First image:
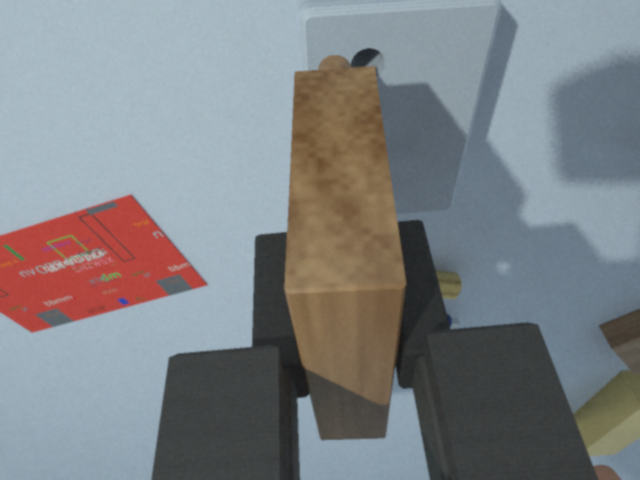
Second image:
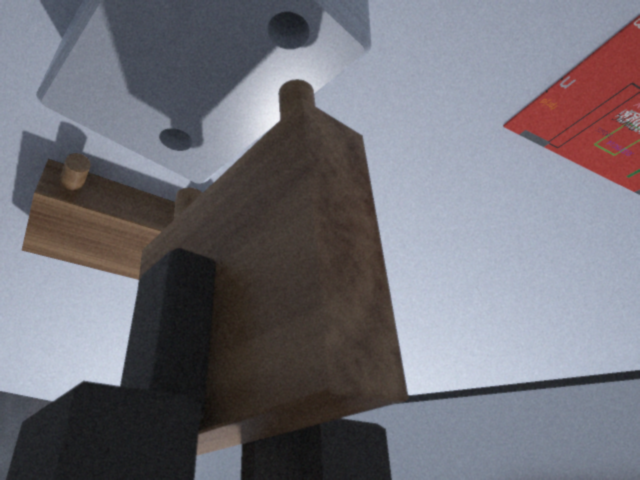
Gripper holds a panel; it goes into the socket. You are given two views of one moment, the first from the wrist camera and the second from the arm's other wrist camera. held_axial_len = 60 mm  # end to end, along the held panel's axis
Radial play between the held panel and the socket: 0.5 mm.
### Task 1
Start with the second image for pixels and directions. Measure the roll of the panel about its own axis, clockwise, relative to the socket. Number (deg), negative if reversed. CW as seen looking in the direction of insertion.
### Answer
-3
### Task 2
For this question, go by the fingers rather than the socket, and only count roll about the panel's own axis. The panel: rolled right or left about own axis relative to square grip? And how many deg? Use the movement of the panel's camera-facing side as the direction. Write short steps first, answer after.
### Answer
Across its leading end, its midline runs from [223, 143] to [249, 155]
Square in the fingers, that would run from [223, 143] to [249, 155]
So it's rolled about 0°
Answer: 0°
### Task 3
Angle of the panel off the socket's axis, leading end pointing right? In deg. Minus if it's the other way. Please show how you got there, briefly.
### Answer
Leading end at [236, 149]
50 mm back along its center line: [235, 375]
If it were straight, that would be at [205, 375]
The difference has a component of 29.7 px right
At about 6.02 px/mm, that's 29.7 / 6.02 = 4.9 mm
Its tail end leans asin(4.9 / 50) = 6° that way, so its leading end points left
Answer: -6
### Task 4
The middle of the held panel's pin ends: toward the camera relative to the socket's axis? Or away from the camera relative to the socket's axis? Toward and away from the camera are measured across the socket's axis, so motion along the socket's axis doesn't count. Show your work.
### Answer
The second image: leading end at [236, 149], socket at [224, 92]
The first image: leading end at [338, 146], socket at [363, 139]
Let g be the gap along the axis, d the offset away from the second image's camera, and s the offset to the right in the second image
s ≈ 4.3 mm
In the second image it looks 11.3 mm out along the axis: 0.68 g + 0.73 d - 0.02 s = 11.3
In the first image it looks -0.1 mm out along the axis: 0.61 g - 0.77 d + 0.21 s = -0.1
Solving: g = 8.3 mm, d = 7.9 mm
Answer: away
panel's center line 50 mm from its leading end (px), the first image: [347, 333]
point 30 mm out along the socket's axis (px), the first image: [384, 221]
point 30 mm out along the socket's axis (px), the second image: [205, 206]
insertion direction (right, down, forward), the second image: [0.02, -0.86, 0.51]
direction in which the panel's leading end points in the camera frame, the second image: [-0.08, -0.86, 0.50]
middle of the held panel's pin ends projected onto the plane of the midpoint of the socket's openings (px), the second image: [240, 122]
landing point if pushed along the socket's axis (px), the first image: [334, 126]
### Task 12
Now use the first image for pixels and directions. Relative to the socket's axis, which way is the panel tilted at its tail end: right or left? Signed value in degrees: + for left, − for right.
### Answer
5
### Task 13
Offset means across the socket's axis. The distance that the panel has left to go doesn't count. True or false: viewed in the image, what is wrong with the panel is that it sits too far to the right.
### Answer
False
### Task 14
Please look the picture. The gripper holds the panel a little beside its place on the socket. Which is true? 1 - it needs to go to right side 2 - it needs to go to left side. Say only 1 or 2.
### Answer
1
